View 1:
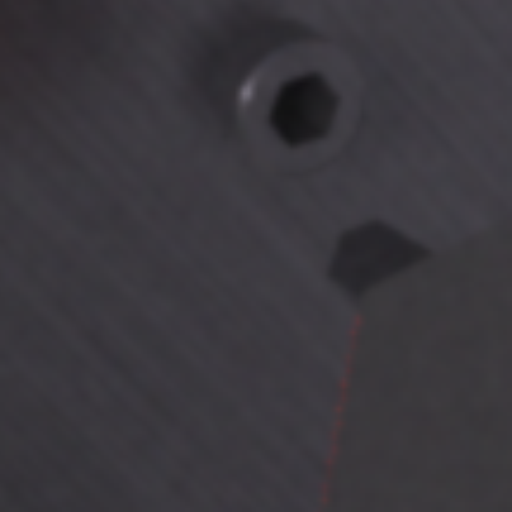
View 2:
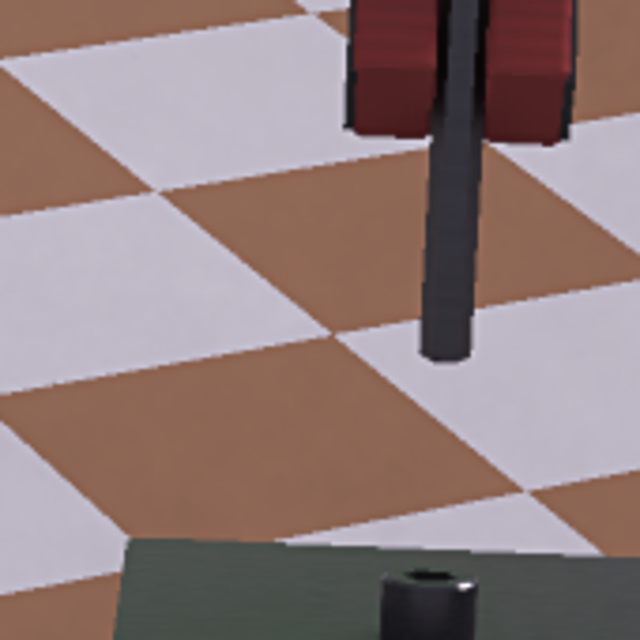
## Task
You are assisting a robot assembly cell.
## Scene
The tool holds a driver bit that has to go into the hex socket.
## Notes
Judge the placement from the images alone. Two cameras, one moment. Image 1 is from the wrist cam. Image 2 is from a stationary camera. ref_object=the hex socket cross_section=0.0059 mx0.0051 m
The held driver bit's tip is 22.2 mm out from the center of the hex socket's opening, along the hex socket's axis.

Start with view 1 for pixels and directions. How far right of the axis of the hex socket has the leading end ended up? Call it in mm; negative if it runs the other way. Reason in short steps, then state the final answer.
Leading end at (362, 259), hex socket at (304, 109)
Gap along the axis ≈ 22.2 mm
Pushed straight in, it lands at (248, 158)
Its miss has a component of 57.2 px left
Scale that way ≈ 13.23 px/mm
Offset = 57.2 / 13.23 = 4.3 mm
So: -4.3
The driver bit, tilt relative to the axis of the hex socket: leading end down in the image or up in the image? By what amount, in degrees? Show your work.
Leading end at (362, 259)
10 mm back along its center line: (431, 303)
If it were straight, that would be at (423, 312)
The difference has a component of 7.5 px up in the image
At about 15.91 px/mm, that's 7.5 / 15.91 = 0.5 mm
Its rear end leans asin(0.5 / 10) = 3° that way, so its leading end points down in the image
So: 3 deg down
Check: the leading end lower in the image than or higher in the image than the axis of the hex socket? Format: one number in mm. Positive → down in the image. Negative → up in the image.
2.9
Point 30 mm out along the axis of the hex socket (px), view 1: (472, 242)
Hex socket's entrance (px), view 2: (430, 576)
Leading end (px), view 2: (444, 358)
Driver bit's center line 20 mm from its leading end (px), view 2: (455, 171)
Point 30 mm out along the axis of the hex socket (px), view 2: (444, 292)
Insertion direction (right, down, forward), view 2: [-0.06, 0.99, 0.14]
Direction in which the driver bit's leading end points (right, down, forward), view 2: [-0.07, 0.98, 0.21]
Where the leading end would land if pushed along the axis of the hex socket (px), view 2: (434, 566)
